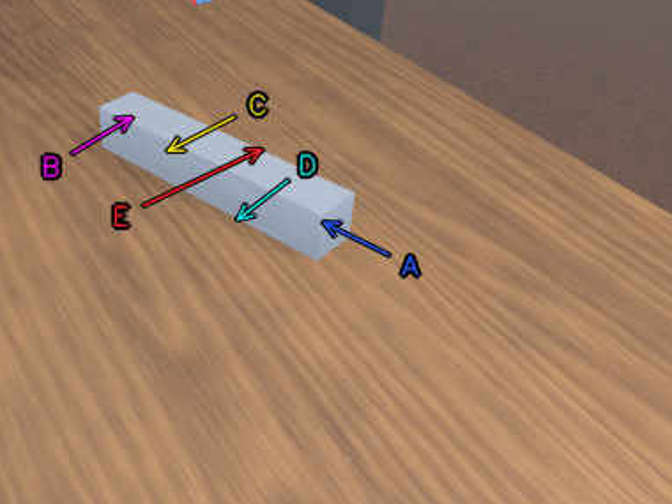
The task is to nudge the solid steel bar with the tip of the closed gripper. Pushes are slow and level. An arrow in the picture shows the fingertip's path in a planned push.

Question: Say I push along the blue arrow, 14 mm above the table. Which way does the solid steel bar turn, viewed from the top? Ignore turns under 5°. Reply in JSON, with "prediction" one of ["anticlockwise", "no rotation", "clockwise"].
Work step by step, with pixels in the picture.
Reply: The push goes from (388, 254) to (324, 222).
In the picture, it goes mostly left.
The center of mass is at (215, 167).
The push's line passes through the center of mass.
Pushing left, through the center of mass, slides it with almost no turn.
Answer: {"prediction": "no rotation"}
